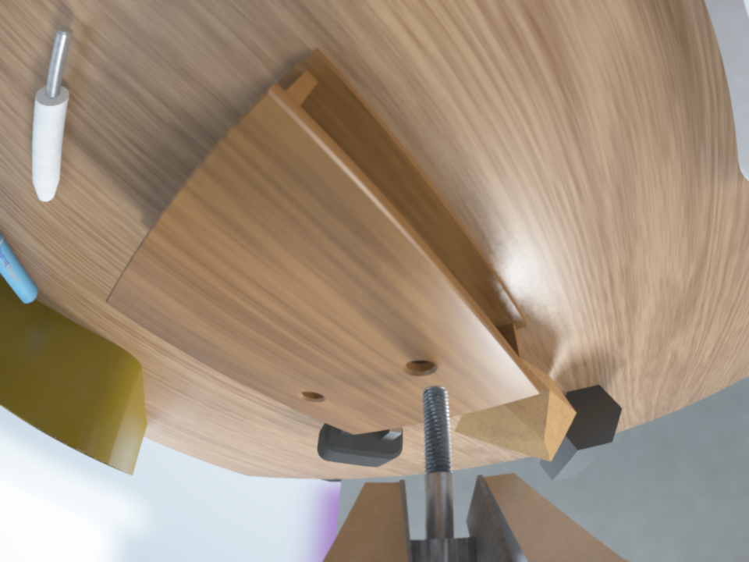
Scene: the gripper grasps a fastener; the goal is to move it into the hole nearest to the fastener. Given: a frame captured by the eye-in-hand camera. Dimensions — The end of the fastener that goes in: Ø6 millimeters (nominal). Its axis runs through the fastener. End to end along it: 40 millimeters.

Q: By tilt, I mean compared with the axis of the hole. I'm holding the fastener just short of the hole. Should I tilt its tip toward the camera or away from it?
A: Toward the camera.
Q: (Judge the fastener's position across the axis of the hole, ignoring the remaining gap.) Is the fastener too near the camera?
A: No
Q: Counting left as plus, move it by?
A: 3 mm
